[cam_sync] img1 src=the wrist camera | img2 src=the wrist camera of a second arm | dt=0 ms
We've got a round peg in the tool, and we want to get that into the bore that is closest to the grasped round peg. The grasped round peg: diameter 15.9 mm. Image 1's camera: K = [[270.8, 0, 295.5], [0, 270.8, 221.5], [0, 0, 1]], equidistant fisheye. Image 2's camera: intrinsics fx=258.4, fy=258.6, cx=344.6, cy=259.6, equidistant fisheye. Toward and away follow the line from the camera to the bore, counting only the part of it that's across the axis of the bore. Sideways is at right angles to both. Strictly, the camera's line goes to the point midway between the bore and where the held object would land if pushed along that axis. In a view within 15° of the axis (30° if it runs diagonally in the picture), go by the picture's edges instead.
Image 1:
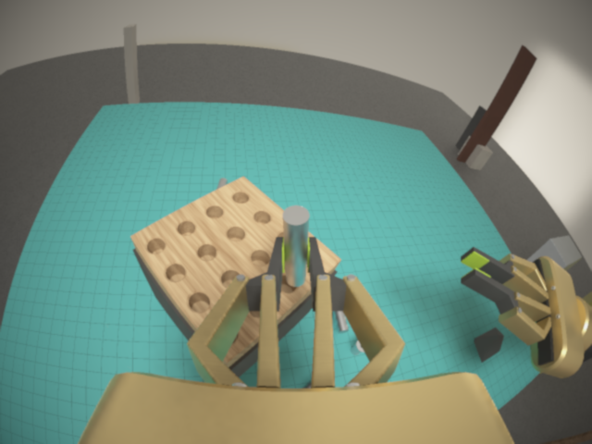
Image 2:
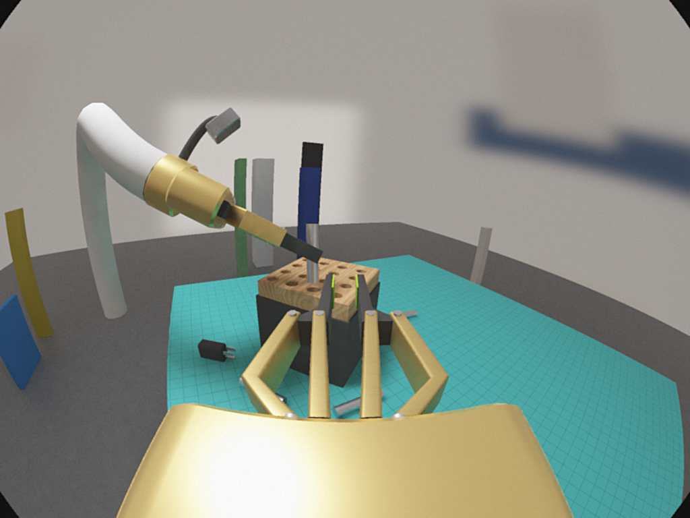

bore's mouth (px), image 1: (288, 282)
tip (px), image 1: (295, 278)
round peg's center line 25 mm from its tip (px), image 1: (295, 261)
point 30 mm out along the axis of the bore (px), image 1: (295, 264)
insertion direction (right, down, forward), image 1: [-0.22, 0.64, 0.74]
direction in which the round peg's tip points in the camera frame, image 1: [0.00, 0.66, 0.75]
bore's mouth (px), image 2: (313, 288)
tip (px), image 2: (313, 281)
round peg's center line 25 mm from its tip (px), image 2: (312, 262)
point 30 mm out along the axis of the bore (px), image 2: (313, 267)
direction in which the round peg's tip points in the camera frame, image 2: [0.00, 0.99, 0.11]
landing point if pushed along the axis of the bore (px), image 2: (312, 290)
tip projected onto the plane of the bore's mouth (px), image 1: (292, 285)
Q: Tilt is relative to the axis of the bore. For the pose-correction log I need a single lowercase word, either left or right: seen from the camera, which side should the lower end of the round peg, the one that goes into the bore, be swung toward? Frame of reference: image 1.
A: left
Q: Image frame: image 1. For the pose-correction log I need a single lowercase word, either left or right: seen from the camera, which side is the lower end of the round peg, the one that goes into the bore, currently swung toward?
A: right
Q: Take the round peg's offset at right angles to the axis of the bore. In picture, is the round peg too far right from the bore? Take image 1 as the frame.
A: Yes
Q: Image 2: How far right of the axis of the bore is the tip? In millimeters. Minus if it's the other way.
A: -0.5
